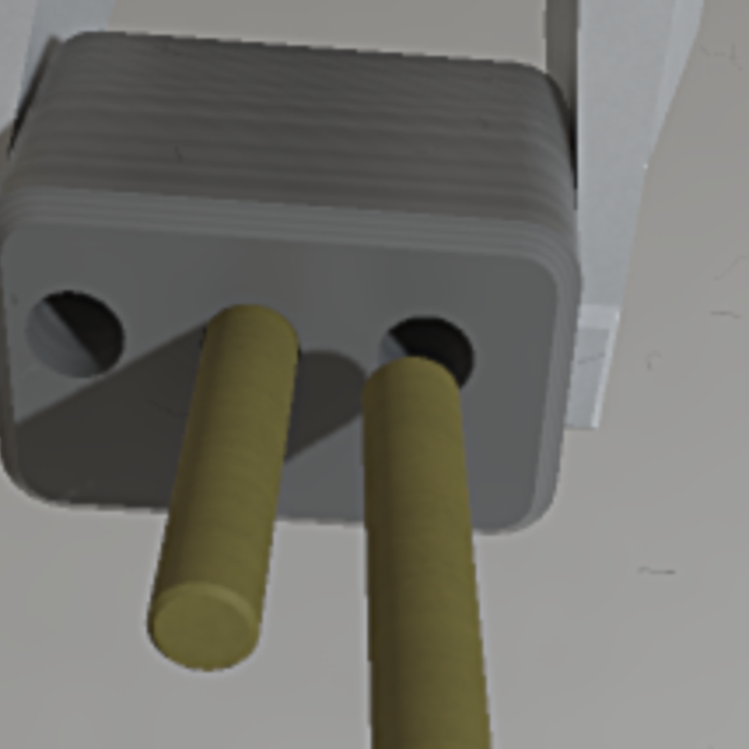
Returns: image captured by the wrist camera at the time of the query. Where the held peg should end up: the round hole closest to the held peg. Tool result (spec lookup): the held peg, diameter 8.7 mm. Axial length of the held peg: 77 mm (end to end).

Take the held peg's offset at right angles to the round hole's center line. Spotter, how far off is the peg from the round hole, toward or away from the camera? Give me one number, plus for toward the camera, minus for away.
+2 mm
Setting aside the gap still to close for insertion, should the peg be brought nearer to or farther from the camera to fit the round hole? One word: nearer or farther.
farther
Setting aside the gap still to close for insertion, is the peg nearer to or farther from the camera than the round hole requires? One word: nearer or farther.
nearer
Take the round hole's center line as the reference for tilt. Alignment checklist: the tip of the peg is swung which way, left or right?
left
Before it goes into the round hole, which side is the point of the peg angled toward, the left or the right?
It's angled toward the left.
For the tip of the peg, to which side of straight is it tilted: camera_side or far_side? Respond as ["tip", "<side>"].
["tip", "camera_side"]
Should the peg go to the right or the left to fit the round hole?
It should go to the right.
